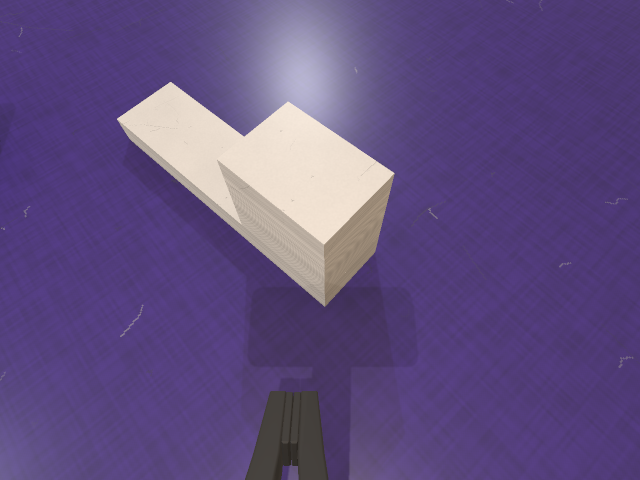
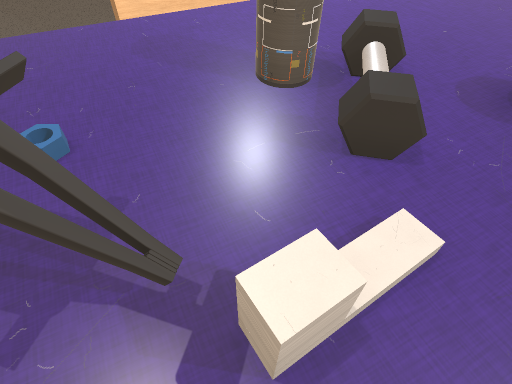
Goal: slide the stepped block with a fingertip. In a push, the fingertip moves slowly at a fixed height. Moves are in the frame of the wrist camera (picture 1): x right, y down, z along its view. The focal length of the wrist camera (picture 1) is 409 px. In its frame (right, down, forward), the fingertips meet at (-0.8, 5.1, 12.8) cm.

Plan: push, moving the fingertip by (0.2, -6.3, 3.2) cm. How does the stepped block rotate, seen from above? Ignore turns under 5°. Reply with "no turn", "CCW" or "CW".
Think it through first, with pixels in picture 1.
The push goes from (294, 402) to (305, 208).
In picture 1, it goes mostly up.
The center of mass is at (270, 191). Projected to the push's height, it's at (269, 187).
The push's line passes right of the center of mass.
Pushing up, right of the center of mass, turns it counterclockwise.
Answer: CCW
